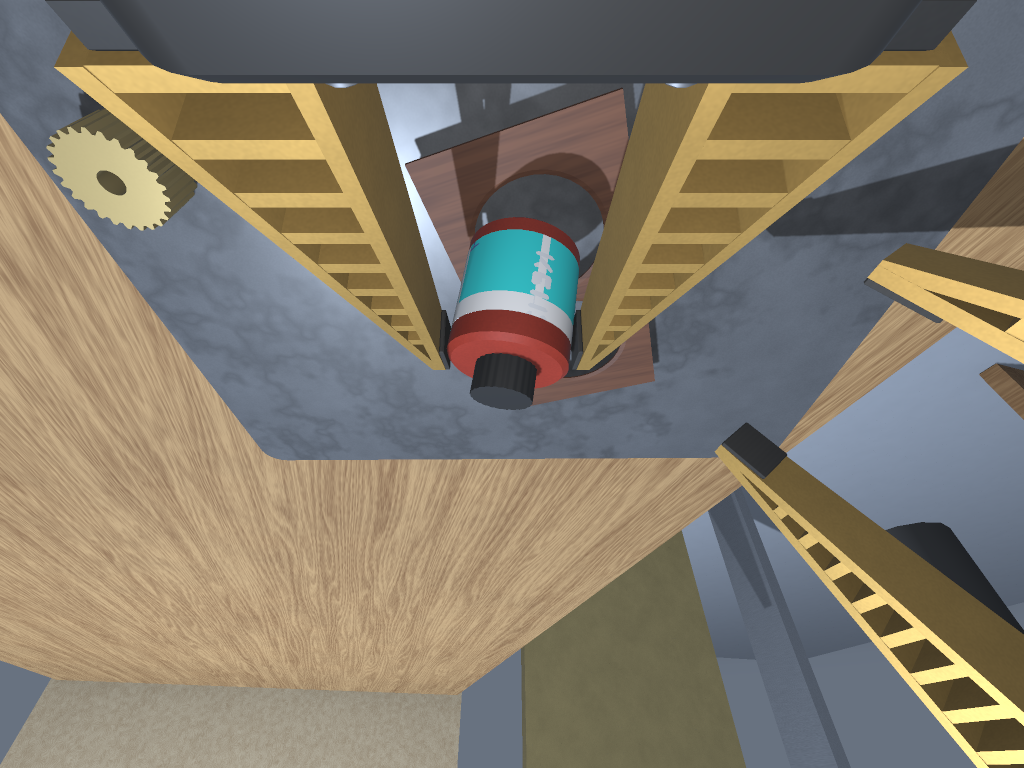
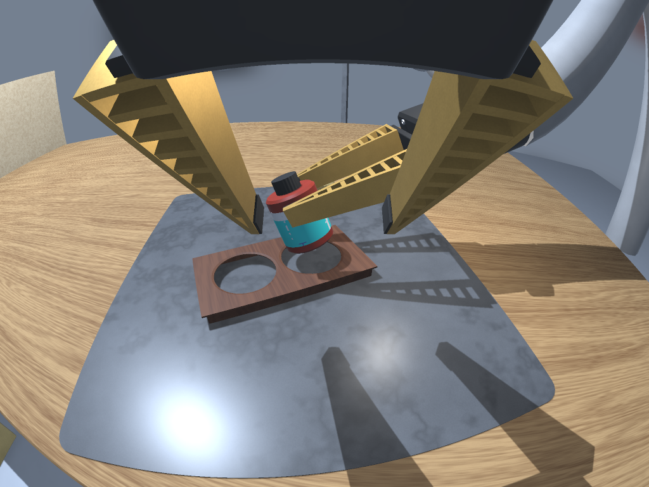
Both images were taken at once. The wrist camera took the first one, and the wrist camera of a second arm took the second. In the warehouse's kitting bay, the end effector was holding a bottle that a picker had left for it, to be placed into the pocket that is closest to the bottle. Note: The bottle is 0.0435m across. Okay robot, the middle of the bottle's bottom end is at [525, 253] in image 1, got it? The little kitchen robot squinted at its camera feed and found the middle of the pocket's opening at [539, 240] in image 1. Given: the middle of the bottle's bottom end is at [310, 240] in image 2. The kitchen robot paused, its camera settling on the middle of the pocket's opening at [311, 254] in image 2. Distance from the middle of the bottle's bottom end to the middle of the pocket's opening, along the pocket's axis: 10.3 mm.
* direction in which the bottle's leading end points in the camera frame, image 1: [0.14, -0.91, 0.38]
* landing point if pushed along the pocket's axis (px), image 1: [524, 240]
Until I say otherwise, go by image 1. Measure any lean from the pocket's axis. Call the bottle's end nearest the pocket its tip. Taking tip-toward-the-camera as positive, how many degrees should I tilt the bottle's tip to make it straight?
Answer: -19.0 degrees
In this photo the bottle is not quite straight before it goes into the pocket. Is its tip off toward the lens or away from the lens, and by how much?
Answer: Toward the lens, 19.0°
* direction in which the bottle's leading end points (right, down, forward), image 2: [0.35, 0.84, 0.42]
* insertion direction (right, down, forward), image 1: [0.00, -0.74, 0.67]
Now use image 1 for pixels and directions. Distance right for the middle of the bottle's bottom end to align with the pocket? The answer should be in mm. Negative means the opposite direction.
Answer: 6
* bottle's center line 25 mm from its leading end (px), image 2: [300, 216]
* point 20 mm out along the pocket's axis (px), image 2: [310, 234]
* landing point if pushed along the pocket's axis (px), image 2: [310, 250]
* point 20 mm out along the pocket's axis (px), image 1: [541, 268]
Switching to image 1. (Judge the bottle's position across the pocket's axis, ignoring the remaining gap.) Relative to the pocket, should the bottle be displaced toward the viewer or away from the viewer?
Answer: Away from the viewer
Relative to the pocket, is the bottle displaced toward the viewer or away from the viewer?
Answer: Toward the viewer
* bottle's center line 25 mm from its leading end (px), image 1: [516, 307]
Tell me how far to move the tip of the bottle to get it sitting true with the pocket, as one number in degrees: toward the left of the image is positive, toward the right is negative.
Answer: 10.1°
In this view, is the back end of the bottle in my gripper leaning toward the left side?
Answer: Yes
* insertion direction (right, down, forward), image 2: [-0.01, 0.84, 0.54]
